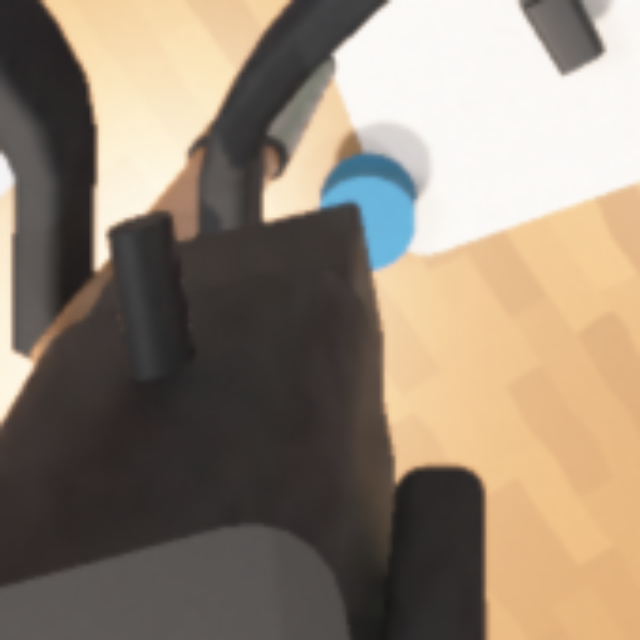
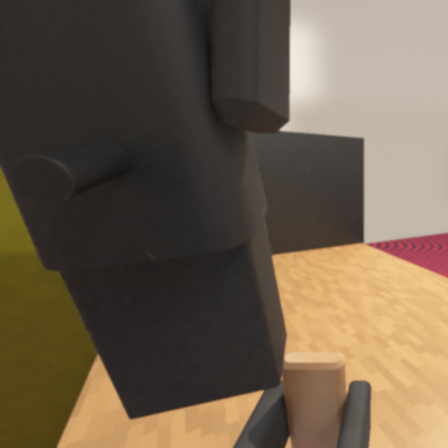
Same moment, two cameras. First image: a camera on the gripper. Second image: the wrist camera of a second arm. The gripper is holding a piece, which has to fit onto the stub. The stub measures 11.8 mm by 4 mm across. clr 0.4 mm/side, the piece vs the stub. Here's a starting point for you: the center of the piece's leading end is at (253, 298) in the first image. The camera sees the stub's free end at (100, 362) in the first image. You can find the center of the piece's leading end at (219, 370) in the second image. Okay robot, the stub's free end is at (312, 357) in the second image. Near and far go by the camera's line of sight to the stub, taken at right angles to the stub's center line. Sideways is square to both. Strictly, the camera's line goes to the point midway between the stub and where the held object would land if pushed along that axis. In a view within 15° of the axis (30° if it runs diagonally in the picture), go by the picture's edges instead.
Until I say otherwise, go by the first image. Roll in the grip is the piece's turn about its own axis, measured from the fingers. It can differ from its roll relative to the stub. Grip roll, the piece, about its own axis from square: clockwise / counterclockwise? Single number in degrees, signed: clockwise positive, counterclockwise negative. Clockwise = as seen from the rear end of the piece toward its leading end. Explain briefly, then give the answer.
Across its leading end, its midline runs from (131, 328) to (372, 269)
Square in the fingers, that would run from (130, 303) to (374, 294)
So it's rolled about 12° counterclockwise
Answer: -12

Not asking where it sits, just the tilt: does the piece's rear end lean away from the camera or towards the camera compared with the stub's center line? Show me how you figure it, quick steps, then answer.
Leading end at (253, 298)
30 mm back along its center line: (203, 471)
If it were straight, that would be at (176, 479)
The difference has a component of 20.1 px towards the camera
At about 18.19 px/mm, that's 20.1 / 18.19 = 1.1 mm
Its rear end leans asin(1.1 / 30) = 2° that way, so its leading end points away from the camera
Answer: towards

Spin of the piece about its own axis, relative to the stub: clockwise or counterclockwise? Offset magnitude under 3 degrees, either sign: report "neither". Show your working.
Across its leading end, its midline runs from (131, 328) to (372, 269)
Matched to the stub, that would run from (130, 300) to (374, 296)
So it's rolled about 13° counterclockwise
Answer: counterclockwise

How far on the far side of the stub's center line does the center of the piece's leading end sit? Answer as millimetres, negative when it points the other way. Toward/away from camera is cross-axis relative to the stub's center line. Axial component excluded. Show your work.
The first image: leading end at (253, 298), stub at (100, 362)
The second image: leading end at (219, 370), stub at (312, 357)
Let g be the gap along the axis, d the offset away from the first image's camera, and s the offset to the right in the first image
s ≈ 8.5 mm
In the first image it looks -9.7 mm out along the axis: 0.42 g + 0.91 d - 0.08 s = -9.7
In the second image it looks 1.1 mm out along the axis: 0.72 g + 0.49 d + 0.49 s = 1.1
Solving: g = 3.6 mm, d = -11.6 mm
Answer: -11.6

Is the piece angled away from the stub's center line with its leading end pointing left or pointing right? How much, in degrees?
2 degrees left

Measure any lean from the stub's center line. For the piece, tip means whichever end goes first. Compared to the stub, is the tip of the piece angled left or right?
Left.

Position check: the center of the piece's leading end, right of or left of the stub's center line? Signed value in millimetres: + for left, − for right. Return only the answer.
-8.5

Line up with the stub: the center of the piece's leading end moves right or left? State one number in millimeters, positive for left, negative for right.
8.5
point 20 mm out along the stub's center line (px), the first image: (20, 480)
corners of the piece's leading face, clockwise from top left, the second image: (165, 355), (287, 332), (280, 388), (126, 422)
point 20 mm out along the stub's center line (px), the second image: (304, 262)
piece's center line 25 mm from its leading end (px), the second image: (176, 228)
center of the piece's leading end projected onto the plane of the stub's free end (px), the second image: (223, 388)
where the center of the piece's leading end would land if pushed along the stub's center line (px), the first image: (260, 283)
